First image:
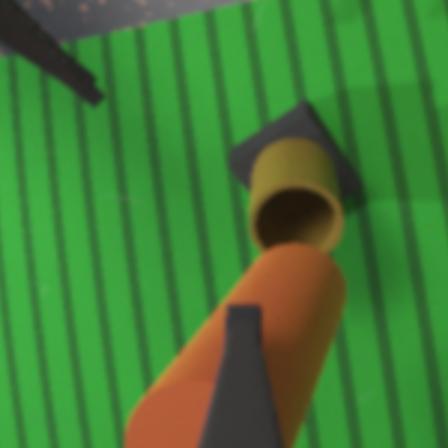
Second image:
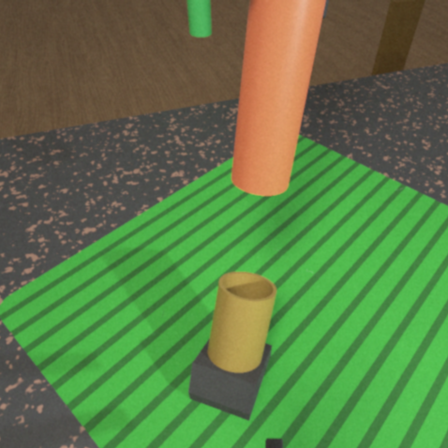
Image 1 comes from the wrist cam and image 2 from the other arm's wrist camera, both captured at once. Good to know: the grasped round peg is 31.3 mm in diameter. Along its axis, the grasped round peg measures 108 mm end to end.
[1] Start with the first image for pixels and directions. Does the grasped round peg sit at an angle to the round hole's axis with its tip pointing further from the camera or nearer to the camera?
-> Further

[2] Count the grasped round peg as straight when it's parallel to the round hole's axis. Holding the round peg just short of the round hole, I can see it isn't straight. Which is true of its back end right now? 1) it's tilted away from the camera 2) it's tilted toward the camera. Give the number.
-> 2

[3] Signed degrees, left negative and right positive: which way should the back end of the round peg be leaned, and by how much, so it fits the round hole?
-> +9.5°

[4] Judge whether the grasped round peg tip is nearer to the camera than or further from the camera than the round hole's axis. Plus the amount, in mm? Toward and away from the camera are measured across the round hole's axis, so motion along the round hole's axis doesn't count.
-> Nearer, 7.1 mm

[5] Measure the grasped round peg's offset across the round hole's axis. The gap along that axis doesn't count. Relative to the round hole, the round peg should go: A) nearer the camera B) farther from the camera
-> B

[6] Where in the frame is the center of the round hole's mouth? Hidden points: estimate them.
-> x=296, y=224

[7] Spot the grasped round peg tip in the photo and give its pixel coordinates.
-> x=296, y=291

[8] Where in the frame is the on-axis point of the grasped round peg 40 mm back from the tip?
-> x=272, y=335

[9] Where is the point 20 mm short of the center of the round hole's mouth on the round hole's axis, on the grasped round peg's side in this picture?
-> x=296, y=246

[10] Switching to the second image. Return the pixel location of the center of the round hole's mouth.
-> x=248, y=285

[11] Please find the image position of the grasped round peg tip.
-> x=259, y=180

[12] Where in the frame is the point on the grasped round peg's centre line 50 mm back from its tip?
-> x=274, y=86

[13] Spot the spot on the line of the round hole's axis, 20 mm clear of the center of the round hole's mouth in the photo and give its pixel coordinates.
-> x=253, y=256

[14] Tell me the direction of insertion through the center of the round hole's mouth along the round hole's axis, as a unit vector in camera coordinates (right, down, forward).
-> [-0.18, 0.92, 0.34]

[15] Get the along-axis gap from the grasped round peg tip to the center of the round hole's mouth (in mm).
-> 67.2 mm

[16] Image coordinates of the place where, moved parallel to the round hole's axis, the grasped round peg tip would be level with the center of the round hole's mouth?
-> x=239, y=288

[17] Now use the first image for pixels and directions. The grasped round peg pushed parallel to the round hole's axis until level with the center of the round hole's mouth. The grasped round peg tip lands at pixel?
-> x=293, y=207
